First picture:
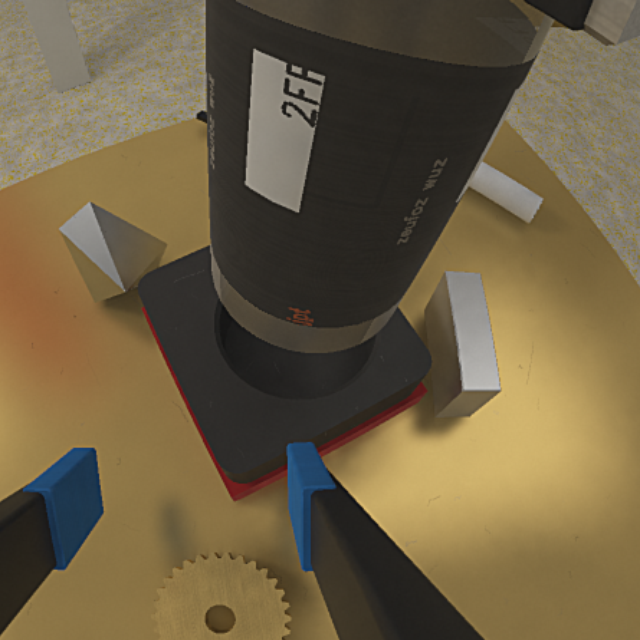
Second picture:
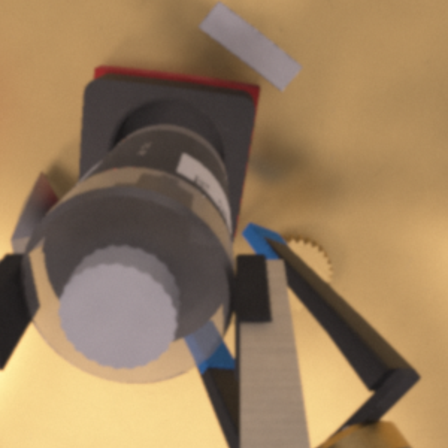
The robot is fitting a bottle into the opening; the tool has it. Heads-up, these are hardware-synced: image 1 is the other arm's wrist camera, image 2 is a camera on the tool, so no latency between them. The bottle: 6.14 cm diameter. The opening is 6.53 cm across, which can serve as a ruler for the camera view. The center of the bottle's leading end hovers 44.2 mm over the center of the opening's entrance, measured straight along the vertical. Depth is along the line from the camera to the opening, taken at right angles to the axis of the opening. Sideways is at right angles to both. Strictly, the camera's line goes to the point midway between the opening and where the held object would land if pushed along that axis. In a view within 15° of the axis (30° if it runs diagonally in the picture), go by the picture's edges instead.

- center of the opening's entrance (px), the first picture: [298, 319]
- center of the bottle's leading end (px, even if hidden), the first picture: [307, 269]
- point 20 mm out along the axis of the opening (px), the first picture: [300, 293]
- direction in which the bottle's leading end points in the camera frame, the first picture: [-0.06, 0.43, 0.90]
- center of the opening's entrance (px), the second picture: [167, 156]
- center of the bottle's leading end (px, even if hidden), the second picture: [165, 186]
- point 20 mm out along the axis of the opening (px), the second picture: [162, 167]
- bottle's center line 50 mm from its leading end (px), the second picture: [152, 218]
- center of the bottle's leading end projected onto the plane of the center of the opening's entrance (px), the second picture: [175, 160]
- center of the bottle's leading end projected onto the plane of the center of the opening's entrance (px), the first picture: [301, 330]
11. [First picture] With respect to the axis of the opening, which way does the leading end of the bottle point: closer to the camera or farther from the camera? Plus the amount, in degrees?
closer, 1 degree
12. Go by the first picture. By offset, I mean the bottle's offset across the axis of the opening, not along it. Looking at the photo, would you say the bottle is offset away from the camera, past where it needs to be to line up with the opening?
No
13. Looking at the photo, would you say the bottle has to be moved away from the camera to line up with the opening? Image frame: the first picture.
Yes
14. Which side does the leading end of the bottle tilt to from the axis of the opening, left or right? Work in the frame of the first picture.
left
